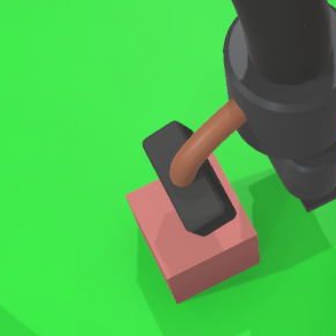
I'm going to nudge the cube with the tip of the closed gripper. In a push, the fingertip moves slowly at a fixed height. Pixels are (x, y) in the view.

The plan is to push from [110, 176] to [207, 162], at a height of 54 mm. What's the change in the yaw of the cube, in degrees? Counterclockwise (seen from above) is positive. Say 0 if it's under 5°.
-12
